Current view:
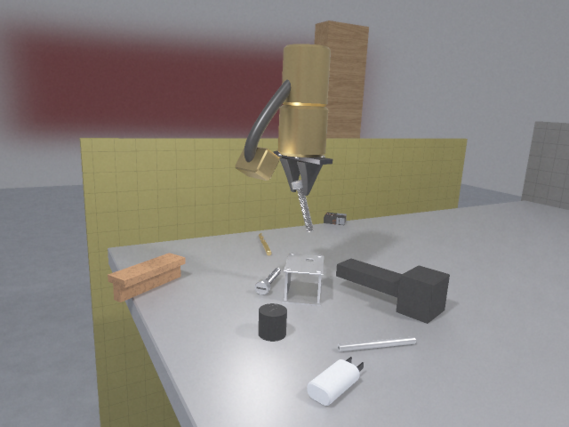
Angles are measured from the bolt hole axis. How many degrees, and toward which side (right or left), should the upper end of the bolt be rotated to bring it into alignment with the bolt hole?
16° to the right
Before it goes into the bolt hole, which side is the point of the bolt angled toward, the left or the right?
It's angled toward the right.
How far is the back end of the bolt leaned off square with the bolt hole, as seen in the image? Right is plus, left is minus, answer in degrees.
-16°
